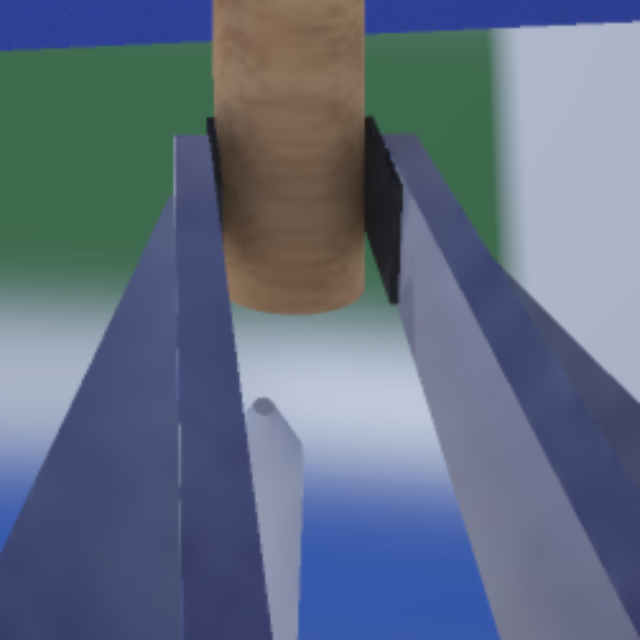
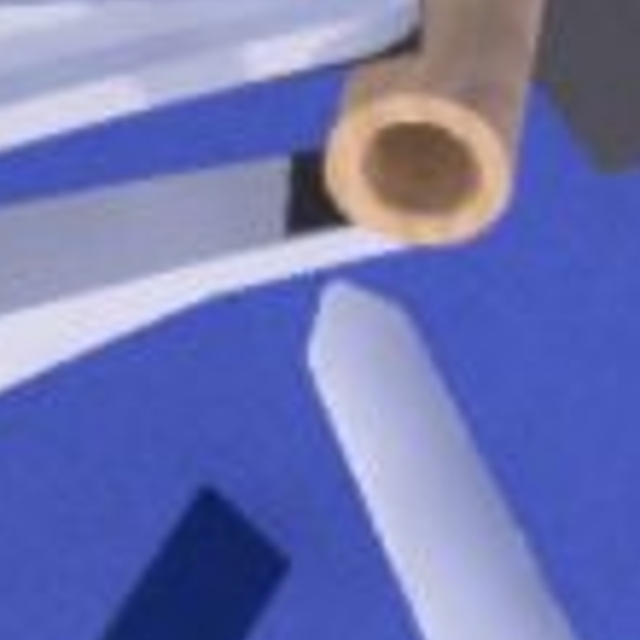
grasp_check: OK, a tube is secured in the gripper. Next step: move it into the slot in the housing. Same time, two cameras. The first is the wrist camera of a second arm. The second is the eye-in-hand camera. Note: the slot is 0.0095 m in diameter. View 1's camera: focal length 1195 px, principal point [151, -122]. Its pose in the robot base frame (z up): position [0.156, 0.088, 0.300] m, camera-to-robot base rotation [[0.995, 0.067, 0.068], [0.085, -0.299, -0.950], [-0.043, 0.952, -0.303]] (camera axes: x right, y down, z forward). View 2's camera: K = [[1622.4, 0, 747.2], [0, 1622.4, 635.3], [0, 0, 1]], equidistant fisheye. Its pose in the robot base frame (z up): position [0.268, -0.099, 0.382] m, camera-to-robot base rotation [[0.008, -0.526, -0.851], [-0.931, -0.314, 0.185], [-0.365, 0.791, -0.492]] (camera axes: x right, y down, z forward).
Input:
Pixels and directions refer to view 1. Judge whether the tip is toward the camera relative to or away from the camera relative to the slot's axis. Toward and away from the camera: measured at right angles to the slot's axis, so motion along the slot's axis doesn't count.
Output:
toward
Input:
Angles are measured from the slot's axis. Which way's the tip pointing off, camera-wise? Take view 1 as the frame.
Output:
Toward the camera.
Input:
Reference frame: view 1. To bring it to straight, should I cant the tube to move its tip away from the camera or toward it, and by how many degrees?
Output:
Tip away from the camera, 25°
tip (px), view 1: [263, 406]
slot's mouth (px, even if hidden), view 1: [289, 282]
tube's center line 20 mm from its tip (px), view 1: [262, 528]
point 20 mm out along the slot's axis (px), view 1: [290, 468]
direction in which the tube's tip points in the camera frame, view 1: [-0.04, -0.87, -0.49]
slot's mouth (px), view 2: [417, 173]
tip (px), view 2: [337, 291]
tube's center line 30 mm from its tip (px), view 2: [455, 547]
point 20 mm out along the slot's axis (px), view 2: [379, 343]
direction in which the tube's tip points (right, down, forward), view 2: [-0.43, -0.69, 0.58]
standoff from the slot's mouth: 0.010 m
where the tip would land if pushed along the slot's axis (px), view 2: [358, 210]
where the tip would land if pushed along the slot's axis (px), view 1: [263, 306]
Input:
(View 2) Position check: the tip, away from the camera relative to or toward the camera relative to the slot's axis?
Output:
away
